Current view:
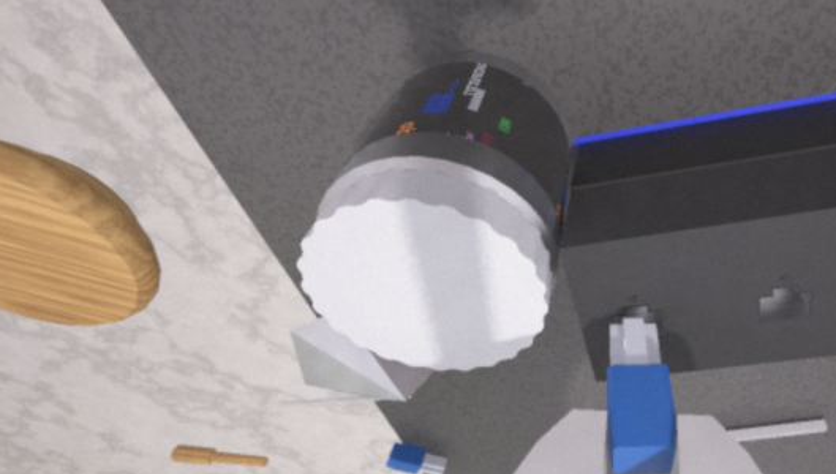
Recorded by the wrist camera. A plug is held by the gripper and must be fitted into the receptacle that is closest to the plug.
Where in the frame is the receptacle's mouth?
(638, 324)
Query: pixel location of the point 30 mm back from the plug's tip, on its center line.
(641, 437)
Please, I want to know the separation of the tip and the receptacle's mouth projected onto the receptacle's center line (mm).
3.9 mm
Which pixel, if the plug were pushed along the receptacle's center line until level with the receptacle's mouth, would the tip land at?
(632, 322)
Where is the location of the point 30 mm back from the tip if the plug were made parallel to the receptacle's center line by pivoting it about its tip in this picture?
(633, 425)
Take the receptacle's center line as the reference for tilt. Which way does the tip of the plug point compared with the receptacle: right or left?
Left
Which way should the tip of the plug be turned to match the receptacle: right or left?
Right
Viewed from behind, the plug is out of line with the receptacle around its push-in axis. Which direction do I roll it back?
Counterclockwise
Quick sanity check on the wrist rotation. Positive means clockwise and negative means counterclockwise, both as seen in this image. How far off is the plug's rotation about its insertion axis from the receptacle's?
11°
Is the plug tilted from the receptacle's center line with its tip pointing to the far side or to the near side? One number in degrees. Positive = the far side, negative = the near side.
-9
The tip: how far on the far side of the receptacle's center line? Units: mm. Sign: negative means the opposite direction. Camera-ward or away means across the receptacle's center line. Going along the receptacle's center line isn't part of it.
-0.7
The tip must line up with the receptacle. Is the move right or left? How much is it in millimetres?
Right, 1.8 mm
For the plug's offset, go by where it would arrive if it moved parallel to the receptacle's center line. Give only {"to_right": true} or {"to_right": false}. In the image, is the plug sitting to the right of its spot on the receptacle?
{"to_right": false}
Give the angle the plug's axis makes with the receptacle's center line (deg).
9 deg
